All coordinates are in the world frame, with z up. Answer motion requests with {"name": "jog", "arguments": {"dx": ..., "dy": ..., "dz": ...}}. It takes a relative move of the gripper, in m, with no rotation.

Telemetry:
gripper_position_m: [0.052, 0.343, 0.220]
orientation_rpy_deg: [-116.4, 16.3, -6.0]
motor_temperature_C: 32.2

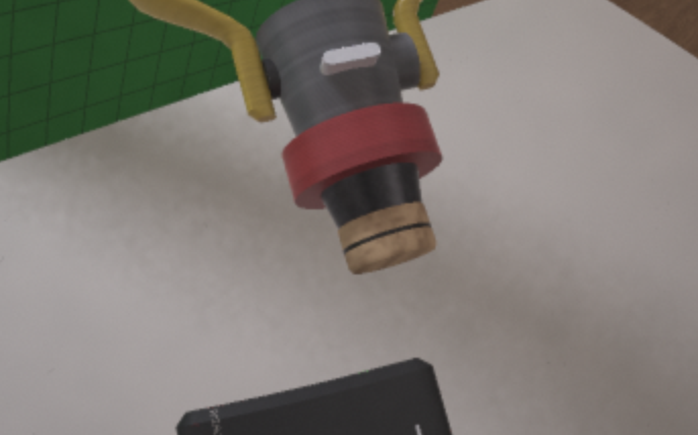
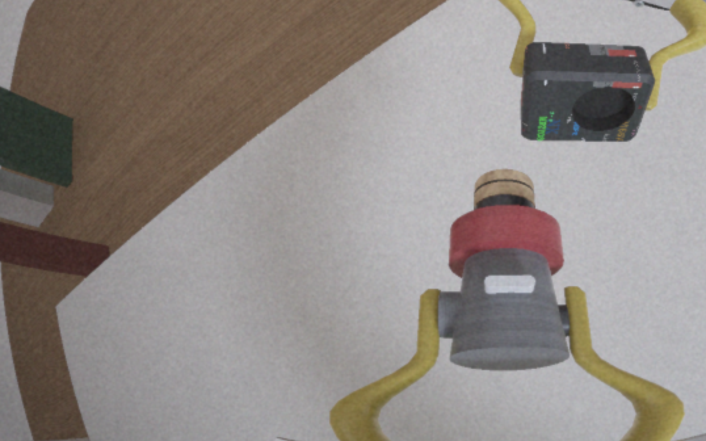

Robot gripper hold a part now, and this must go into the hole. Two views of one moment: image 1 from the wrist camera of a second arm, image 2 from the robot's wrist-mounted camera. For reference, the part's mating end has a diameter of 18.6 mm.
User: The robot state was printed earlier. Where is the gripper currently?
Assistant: [0.052, 0.343, 0.220]
